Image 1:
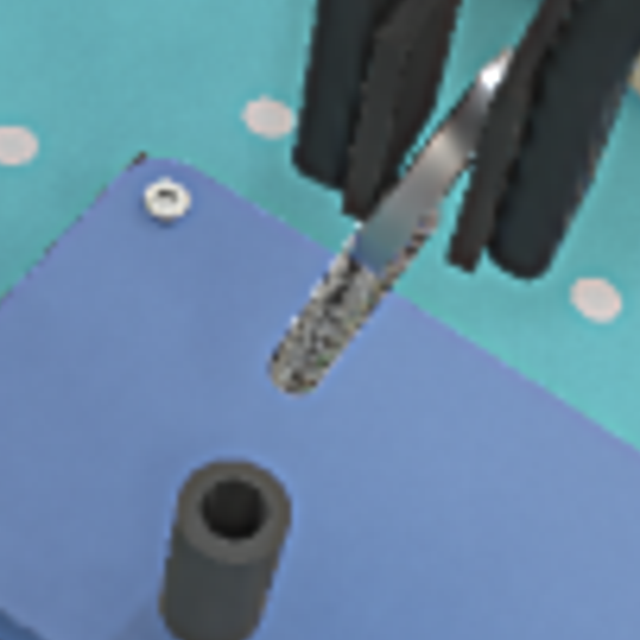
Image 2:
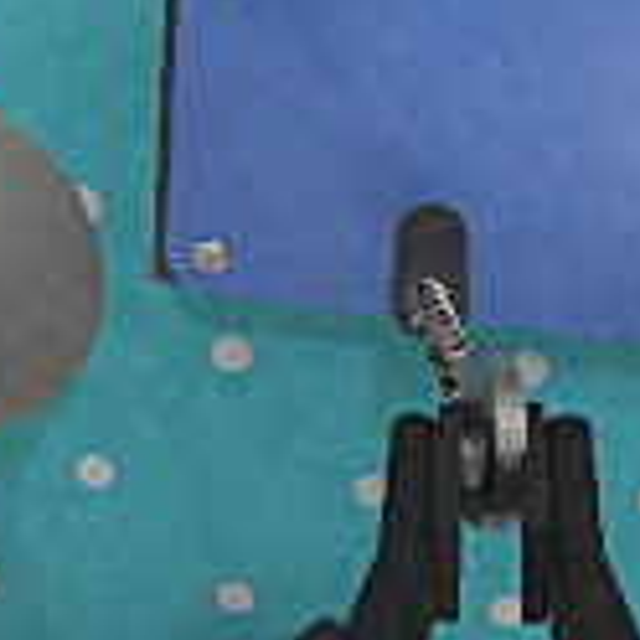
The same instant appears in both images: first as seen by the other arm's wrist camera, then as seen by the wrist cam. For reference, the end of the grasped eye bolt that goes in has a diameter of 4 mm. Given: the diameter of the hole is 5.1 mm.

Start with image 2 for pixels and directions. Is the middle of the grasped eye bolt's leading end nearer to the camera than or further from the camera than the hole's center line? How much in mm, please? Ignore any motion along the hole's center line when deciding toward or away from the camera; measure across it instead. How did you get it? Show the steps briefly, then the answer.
Image 2: tip at [426, 296], hole at [429, 304]
Image 1: tip at [292, 372], hole at [234, 509]
Let g be the gap along the axis, d the offset away from image 2's camera, and s the offset to the right in image 2
s ≈ -0.3 mm
In image 2 it looks -0.8 mm out along the axis: 0.46 g + 0.89 d = -0.8
In image 1 it looks 10.3 mm out along the axis: 0.46 g - 0.84 d - 0.29 s = 10.3
Solving: g = 10.6 mm, d = -6.4 mm
=> Nearer, 6.4 mm
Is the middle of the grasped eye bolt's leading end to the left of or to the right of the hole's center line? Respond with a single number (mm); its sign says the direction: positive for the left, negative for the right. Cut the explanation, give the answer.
0.3
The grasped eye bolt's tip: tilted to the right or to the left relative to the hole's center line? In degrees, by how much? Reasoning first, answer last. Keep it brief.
Tip at [426, 296]
30 mm back along its center line: [492, 452]
If it were straight, that would be at [417, 469]
The difference has a component of 74.2 px to the right
At about 12.63 px/mm, that's 74.2 / 12.63 = 5.9 mm
Its rear end leans asin(5.9 / 30) = 11° that way, so its tip points to the left
=> Left, 11°
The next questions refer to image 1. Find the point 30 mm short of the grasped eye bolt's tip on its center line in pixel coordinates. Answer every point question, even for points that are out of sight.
[459, 139]
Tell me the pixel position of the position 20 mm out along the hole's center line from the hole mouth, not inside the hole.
[268, 368]
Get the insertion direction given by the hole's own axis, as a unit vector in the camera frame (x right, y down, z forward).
[0.02, 0.48, 0.88]
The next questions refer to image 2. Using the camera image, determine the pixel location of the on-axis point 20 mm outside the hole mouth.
[424, 403]
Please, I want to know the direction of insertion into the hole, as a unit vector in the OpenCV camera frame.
[-0.02, -0.37, 0.93]
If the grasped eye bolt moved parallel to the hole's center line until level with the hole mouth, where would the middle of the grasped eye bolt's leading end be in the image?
[428, 250]
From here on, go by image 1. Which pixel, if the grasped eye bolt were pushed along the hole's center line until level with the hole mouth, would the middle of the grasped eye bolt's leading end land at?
[274, 444]
